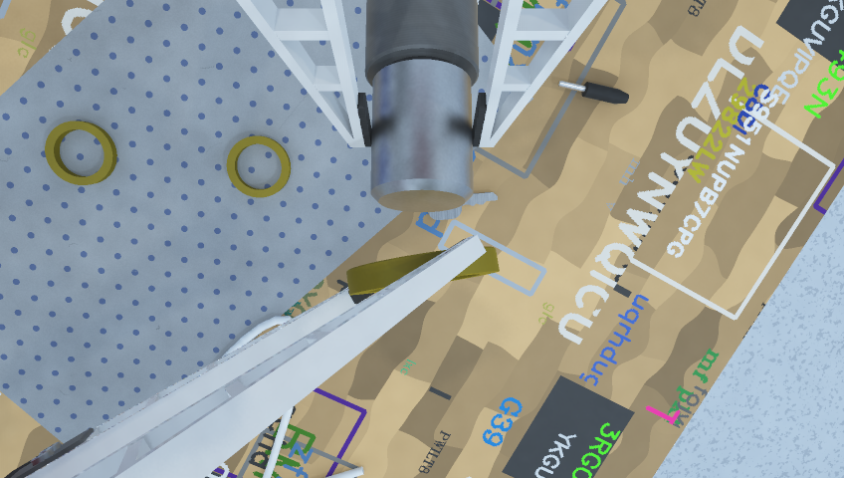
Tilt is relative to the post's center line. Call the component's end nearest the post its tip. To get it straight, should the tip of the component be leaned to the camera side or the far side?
Lean it 4° to the far side.
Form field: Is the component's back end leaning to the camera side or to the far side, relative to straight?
The back end leans 4° to the far side.
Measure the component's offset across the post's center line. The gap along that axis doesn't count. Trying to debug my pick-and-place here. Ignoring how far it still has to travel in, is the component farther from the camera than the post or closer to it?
Farther
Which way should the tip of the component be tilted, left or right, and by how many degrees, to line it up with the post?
Right, 9 degrees
